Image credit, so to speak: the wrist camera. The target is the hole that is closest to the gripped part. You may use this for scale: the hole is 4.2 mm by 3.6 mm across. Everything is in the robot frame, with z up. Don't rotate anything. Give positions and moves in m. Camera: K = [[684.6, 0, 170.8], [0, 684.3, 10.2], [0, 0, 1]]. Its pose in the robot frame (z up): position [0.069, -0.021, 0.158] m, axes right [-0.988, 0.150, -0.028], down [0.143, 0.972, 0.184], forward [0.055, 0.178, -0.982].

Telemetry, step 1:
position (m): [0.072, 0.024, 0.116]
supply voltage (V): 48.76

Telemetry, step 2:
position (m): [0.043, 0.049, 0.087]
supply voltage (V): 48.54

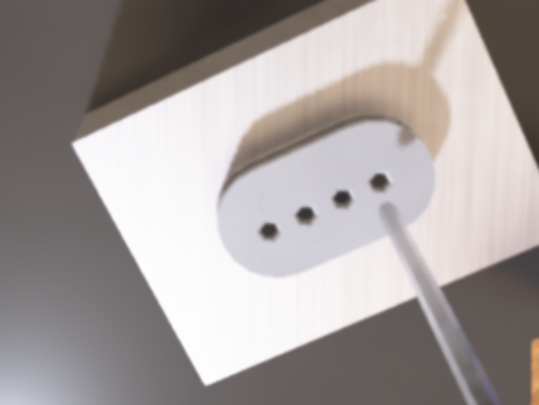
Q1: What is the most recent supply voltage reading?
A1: 48.54 V
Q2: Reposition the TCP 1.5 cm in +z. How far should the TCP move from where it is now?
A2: [0.000, 0.000, 0.015]
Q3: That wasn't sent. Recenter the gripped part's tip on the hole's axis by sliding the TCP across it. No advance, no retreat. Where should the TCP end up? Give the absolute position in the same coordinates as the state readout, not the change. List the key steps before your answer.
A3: Now at [0.043, 0.049, 0.087]
Move by [-0.001, -0.002, 0.000]
x: 0.043 - 0.001 = 0.042
y: 0.049 - 0.002 = 0.047
z: 0.087 + 0.000 = 0.087
Answer: [0.042, 0.047, 0.087]
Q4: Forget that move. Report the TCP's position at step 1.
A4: [0.072, 0.024, 0.116]
